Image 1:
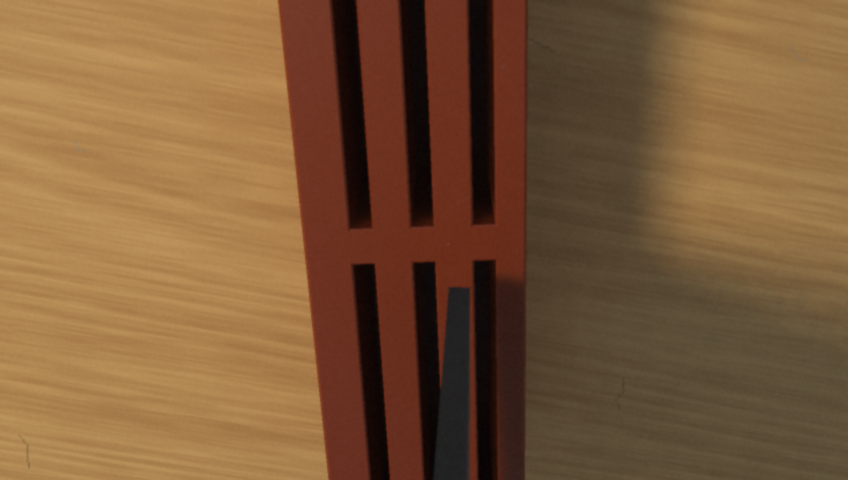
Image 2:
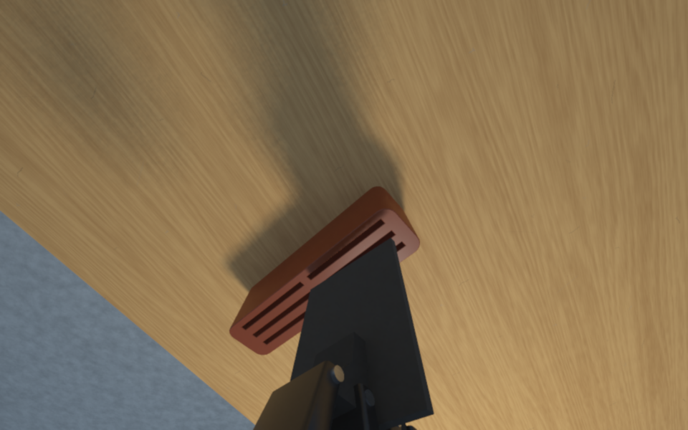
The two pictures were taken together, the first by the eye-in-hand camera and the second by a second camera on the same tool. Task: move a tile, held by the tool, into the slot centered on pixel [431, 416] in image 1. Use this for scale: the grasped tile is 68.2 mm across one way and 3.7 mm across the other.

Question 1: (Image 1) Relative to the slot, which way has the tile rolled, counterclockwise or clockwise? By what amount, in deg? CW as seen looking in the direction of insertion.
Clockwise, 1°

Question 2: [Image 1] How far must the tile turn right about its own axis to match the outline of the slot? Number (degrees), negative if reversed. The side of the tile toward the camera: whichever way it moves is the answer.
-1

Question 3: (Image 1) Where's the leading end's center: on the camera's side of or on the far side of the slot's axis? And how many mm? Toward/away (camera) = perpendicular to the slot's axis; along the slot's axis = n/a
0.0 mm

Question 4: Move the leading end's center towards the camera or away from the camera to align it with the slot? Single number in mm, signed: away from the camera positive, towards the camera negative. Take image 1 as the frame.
0.0

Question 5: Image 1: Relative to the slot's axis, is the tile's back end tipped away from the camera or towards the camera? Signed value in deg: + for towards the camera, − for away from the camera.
5

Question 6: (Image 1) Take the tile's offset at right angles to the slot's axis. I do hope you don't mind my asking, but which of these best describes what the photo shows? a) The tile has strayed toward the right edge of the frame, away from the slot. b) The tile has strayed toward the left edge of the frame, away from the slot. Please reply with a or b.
a

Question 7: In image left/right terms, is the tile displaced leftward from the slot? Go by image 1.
No

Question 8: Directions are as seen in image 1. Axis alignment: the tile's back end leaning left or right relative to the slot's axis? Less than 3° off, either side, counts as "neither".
neither

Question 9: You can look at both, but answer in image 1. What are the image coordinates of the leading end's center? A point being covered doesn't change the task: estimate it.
(459, 454)

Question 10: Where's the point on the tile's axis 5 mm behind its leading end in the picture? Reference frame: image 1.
(459, 470)

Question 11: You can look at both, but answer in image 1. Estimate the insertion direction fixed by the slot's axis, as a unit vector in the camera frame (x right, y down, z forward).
[0.01, -0.40, 0.92]

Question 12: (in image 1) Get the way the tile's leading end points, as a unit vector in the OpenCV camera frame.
[0.06, -0.32, 0.94]

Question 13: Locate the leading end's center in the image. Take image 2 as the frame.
(349, 267)

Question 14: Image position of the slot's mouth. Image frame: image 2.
(354, 261)

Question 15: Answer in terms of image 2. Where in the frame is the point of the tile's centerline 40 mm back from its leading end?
(347, 318)

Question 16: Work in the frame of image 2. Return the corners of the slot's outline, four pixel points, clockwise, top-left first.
(317, 285), (391, 230), (395, 234), (321, 289)

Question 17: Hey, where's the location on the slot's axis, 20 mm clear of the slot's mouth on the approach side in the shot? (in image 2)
(355, 279)

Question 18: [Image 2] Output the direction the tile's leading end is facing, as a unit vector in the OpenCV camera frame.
[0.05, -0.48, 0.88]

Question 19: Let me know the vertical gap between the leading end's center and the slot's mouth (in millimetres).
12.3 mm

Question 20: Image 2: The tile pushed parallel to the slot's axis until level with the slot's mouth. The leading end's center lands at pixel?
(349, 256)

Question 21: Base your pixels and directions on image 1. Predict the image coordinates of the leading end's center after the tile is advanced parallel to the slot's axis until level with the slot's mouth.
(458, 416)
